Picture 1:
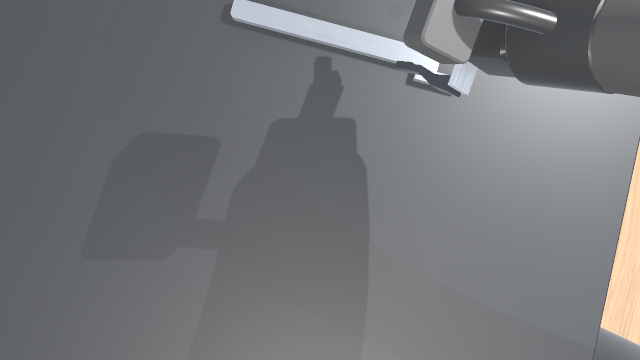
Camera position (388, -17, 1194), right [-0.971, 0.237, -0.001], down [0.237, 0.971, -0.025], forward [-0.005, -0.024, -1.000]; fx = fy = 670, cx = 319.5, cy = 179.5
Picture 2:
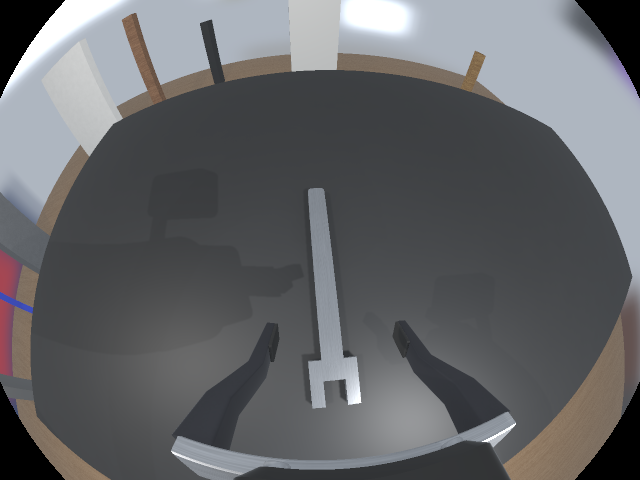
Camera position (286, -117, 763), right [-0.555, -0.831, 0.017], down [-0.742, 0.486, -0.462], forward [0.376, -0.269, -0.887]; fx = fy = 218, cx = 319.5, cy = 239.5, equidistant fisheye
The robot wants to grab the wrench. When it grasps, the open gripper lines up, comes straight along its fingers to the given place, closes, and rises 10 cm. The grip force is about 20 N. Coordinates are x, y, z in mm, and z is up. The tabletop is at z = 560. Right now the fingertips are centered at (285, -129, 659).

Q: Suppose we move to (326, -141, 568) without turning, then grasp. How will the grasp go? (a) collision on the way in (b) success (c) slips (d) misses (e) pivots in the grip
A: b

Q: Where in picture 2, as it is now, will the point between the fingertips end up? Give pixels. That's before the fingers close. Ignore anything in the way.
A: (313, 293)

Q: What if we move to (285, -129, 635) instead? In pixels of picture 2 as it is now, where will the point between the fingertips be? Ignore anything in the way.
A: (333, 334)

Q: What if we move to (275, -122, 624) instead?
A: (333, 353)

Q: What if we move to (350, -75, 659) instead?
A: (190, 278)

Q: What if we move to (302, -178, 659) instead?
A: (393, 251)
